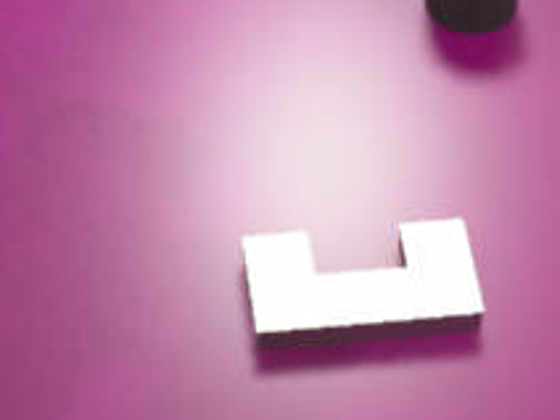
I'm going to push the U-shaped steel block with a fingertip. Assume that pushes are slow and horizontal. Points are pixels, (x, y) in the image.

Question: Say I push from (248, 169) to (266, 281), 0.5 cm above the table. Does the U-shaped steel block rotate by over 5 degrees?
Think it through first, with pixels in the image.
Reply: In the image, it goes mostly down.
The center of mass is at (362, 290).
The push's line passes left of the center of mass.
Pushing down, left of the center of mass, turns it counterclockwise.
Answer: Yes
